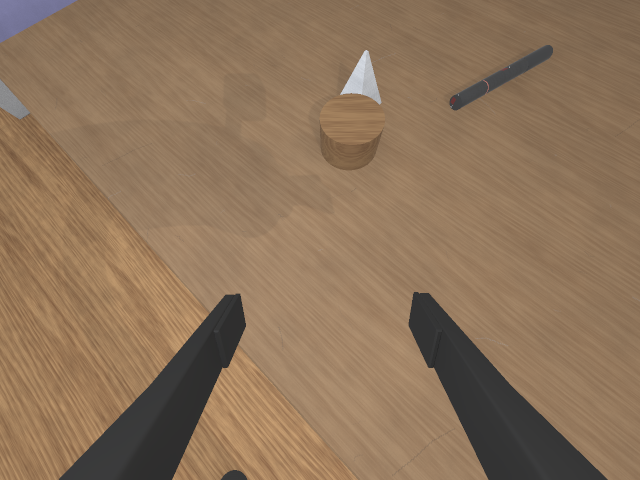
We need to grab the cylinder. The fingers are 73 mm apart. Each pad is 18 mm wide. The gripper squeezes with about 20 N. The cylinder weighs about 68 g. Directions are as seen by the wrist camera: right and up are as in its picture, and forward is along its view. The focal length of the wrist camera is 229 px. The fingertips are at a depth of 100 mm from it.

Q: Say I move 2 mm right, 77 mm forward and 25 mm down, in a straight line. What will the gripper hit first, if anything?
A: Nothing

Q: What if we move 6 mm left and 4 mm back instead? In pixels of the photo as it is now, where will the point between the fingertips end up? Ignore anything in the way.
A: (311, 312)

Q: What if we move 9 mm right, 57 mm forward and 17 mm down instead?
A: (336, 308)
